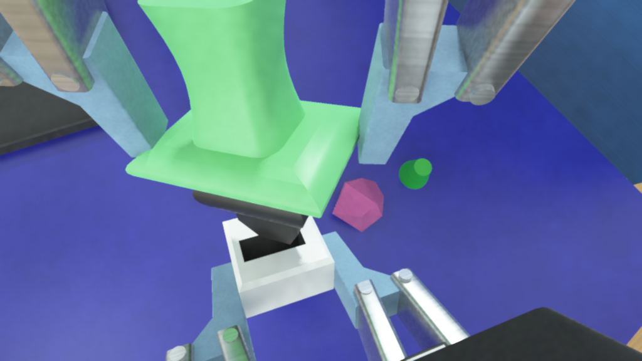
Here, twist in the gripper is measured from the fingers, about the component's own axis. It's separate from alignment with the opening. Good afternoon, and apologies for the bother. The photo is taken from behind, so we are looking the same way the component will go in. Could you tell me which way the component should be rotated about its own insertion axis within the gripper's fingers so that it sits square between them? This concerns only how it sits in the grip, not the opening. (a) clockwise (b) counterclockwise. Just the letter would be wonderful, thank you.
b
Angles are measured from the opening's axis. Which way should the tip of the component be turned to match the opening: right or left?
Left
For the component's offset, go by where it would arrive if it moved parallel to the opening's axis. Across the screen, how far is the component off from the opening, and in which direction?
2.6 mm to the right
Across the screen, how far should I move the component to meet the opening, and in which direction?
2.6 mm to the left
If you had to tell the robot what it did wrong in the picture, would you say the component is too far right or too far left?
I'd say it's too far right.
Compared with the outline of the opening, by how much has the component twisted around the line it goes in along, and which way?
Clockwise, 41°.
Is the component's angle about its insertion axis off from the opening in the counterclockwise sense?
No.
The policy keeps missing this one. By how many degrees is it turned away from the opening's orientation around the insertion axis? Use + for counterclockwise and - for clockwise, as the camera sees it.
-41°
